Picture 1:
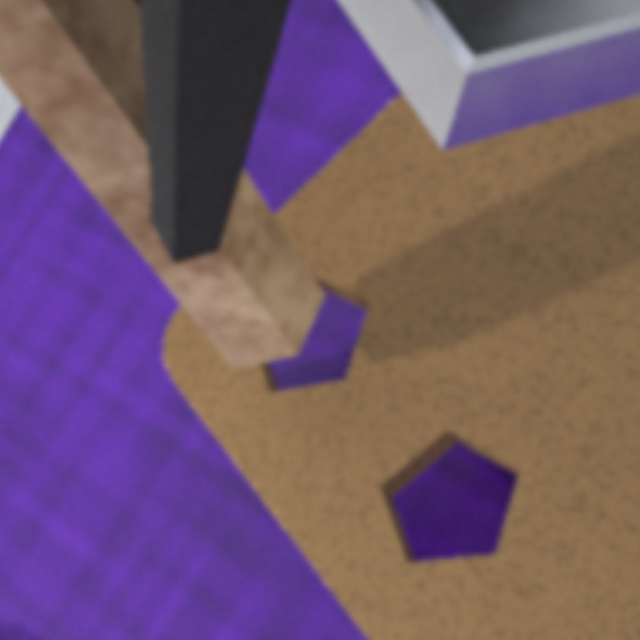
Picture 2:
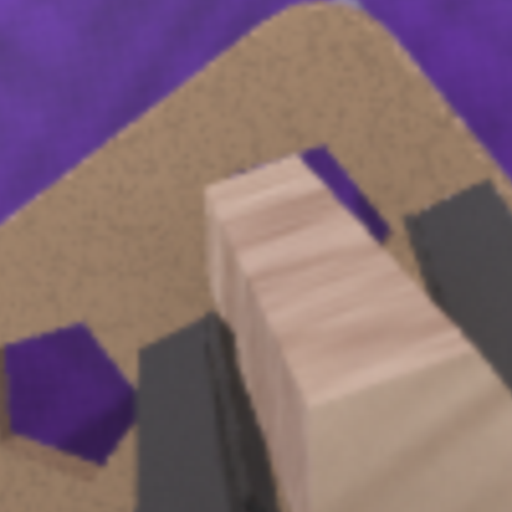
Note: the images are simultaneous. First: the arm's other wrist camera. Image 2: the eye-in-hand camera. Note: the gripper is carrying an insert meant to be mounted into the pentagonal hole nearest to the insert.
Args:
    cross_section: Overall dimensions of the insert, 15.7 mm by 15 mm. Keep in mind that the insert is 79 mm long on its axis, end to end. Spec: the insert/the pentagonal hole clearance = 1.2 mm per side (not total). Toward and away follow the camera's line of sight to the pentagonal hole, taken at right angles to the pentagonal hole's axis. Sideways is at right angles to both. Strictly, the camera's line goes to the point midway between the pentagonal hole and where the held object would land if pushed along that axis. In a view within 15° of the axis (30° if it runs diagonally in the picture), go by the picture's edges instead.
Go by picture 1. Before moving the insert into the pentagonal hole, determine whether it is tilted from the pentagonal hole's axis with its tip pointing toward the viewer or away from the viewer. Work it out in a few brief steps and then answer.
If it were straight, the insert would be seen about 34° from end-on
It's seen about 47° from end-on
Its tail end leans 47 - 34 = 13° away from the viewer, so its tip points toward the viewer
Answer: Toward
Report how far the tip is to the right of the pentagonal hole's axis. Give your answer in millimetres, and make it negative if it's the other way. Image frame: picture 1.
-2.4
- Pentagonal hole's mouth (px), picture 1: (307,334)
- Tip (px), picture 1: (270,322)
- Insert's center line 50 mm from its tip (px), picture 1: (67,41)
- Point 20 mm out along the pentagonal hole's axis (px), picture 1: (249,274)
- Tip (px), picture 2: (273,233)
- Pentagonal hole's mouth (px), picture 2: (299,230)
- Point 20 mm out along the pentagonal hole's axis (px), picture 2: (274,280)
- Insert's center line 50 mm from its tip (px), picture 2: (351,358)
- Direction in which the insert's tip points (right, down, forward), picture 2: [0.09, -0.01, 1.00]
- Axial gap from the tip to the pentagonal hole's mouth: 8.9 mm
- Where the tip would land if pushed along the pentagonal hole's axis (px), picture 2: (284,213)
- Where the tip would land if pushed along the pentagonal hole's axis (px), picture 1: (295,346)
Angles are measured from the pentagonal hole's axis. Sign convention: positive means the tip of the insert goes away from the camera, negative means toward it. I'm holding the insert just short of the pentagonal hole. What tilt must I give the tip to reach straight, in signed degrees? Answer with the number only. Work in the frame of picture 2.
-9
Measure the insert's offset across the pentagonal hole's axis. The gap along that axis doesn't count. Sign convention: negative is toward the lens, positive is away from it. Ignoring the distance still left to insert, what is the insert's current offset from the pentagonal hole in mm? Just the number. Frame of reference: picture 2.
-0.9
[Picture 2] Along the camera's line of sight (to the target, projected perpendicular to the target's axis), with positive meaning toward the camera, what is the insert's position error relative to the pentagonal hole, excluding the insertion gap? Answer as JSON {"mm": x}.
{"mm": 0.9}
